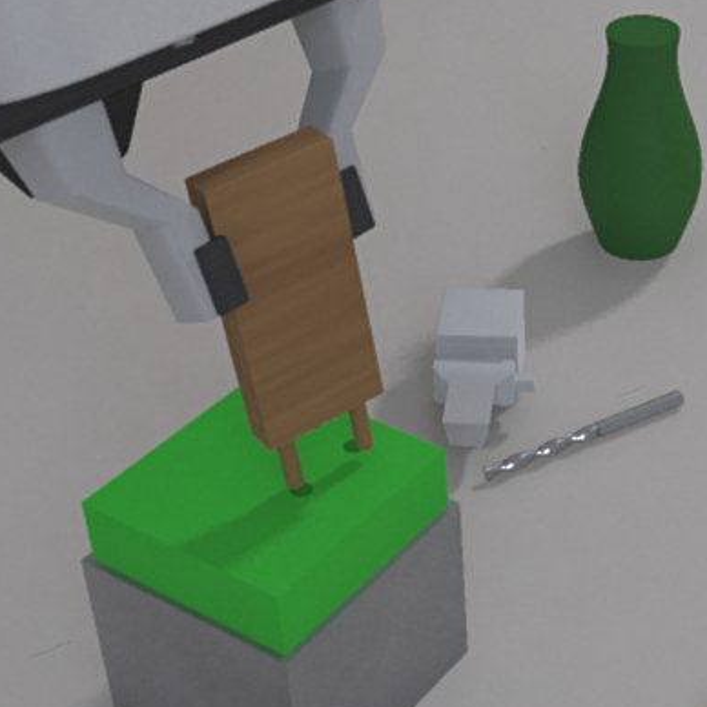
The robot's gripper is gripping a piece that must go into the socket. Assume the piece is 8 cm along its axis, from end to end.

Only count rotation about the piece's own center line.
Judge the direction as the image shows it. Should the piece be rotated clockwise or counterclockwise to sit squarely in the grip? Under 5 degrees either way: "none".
counterclockwise
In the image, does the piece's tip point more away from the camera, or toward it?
away
